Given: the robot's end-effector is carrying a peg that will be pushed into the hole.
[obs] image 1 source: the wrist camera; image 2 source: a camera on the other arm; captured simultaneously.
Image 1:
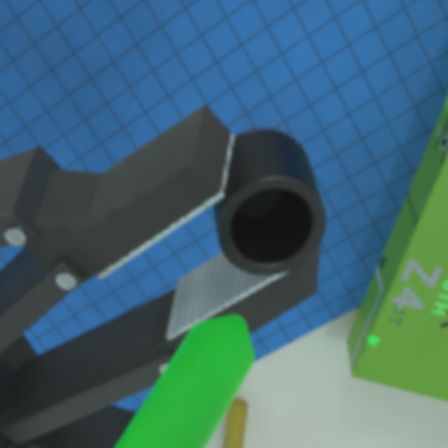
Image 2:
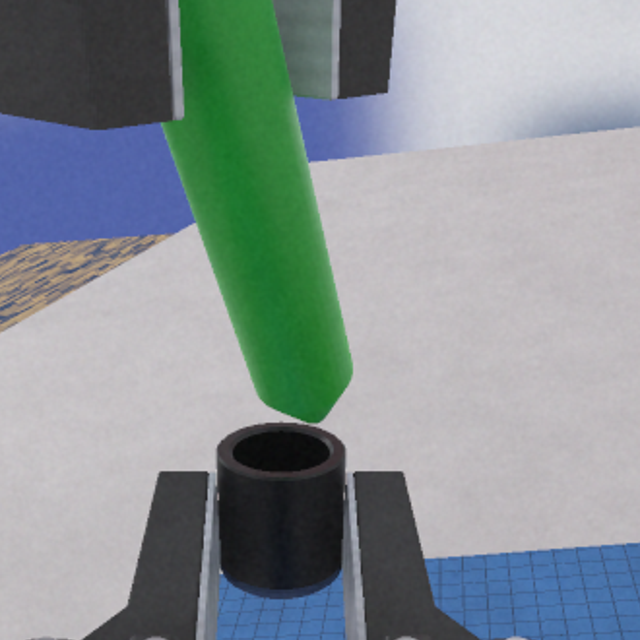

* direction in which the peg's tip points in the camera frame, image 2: [0.22, 0.54, 0.81]
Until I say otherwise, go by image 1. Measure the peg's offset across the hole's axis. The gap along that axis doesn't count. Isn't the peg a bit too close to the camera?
No
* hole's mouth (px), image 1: [271, 229]
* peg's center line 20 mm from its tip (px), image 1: [198, 386]
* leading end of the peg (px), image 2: [314, 414]
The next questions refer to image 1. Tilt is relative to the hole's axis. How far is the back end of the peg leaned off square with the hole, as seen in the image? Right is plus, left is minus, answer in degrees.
-28°
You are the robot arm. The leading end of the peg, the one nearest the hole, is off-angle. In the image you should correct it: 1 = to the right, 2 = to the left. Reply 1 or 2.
2
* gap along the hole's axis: 12.7 mm
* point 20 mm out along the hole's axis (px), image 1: [284, 282]
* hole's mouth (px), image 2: [281, 448]
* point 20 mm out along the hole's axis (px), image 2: [281, 333]
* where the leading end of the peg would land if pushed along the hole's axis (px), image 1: [231, 288]
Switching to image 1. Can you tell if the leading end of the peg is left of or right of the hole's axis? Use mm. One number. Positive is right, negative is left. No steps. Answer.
-10.3
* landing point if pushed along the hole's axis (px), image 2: [313, 489]
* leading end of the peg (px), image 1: [237, 322]
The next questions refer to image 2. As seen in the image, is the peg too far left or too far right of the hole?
Too far right
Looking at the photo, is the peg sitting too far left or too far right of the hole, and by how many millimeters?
Too far right, 5.2 mm
